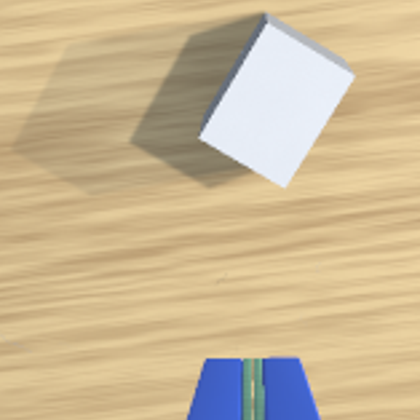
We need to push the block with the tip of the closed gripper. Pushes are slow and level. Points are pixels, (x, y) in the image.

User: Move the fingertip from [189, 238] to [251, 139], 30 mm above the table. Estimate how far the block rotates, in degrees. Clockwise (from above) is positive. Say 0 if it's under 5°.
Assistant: 0
